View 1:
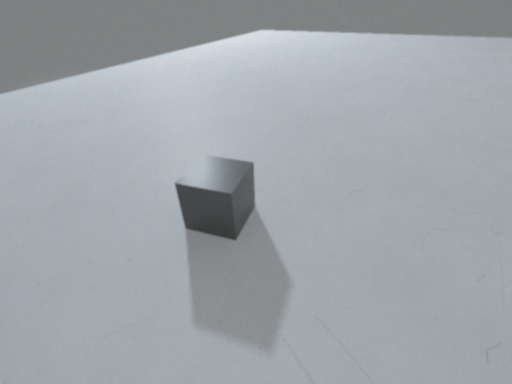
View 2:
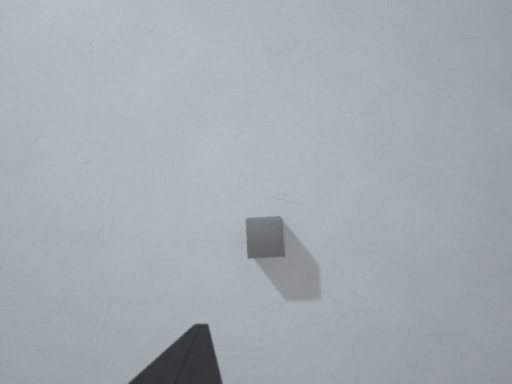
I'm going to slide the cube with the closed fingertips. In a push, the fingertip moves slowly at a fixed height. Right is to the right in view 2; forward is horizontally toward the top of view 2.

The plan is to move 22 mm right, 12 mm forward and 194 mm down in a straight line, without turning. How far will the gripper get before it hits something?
About 160 mm
